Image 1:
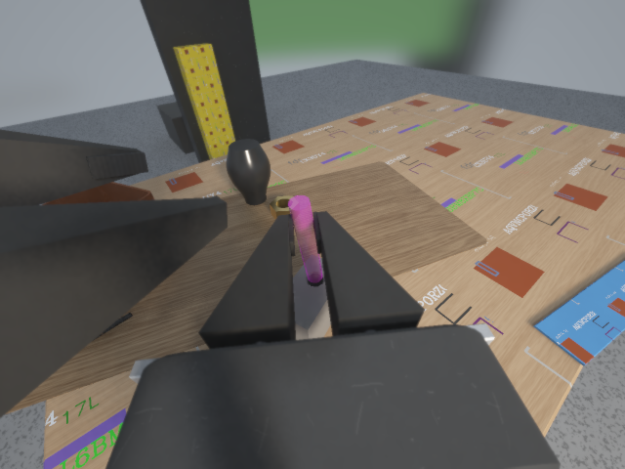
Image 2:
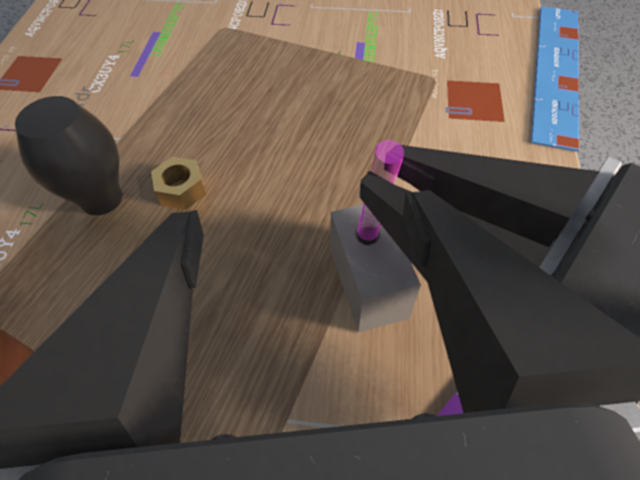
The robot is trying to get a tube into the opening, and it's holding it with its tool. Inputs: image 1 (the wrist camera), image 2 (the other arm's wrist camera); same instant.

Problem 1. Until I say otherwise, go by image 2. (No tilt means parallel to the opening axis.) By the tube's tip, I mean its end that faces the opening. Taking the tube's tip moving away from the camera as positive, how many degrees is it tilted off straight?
8.3°
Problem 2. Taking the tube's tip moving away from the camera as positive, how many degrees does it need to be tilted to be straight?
-8.3°
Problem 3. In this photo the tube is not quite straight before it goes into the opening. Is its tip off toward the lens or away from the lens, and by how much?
Away from the lens, 8.3°
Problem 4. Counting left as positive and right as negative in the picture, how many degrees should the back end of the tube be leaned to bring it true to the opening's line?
4.0°
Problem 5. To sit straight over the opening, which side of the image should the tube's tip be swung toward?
Right
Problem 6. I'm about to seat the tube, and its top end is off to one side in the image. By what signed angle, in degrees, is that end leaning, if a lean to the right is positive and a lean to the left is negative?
4.0°
